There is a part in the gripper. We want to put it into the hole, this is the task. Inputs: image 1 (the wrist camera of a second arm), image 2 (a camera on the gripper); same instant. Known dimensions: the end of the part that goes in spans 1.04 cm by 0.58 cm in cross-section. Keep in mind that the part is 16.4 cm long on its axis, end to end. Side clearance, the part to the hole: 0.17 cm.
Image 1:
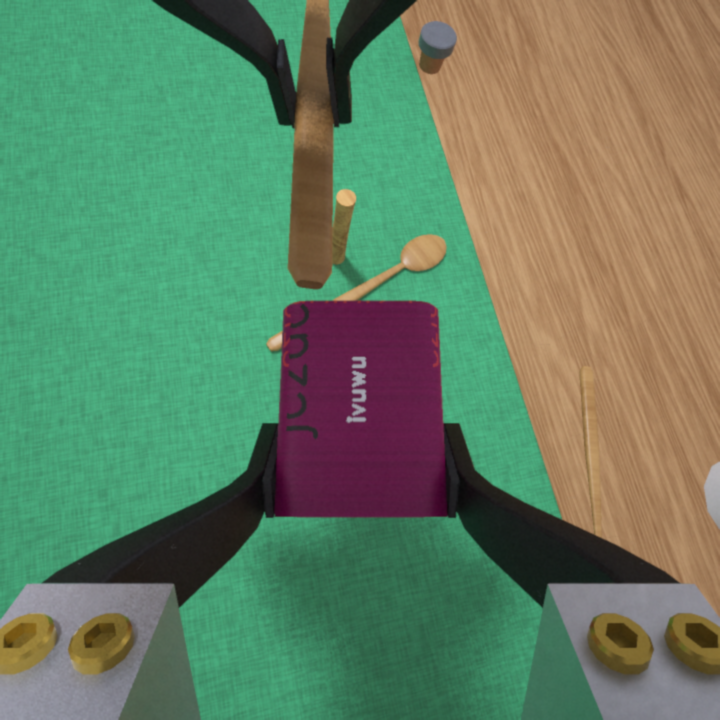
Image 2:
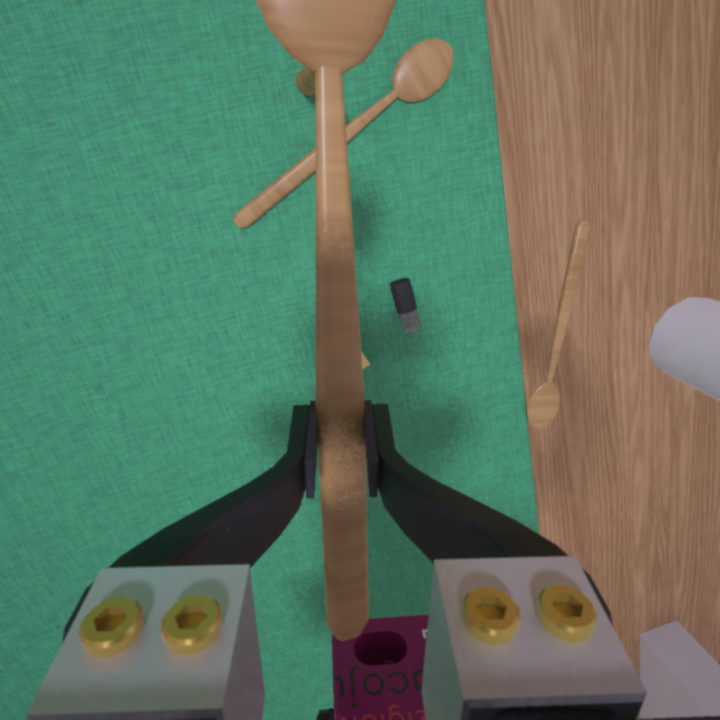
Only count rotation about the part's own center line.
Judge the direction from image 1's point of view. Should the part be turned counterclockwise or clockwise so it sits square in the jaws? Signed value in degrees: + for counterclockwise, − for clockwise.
18
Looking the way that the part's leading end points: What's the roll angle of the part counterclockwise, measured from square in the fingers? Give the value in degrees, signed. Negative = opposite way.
18
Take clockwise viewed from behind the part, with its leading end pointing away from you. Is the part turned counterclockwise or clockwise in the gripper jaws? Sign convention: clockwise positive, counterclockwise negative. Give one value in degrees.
-18
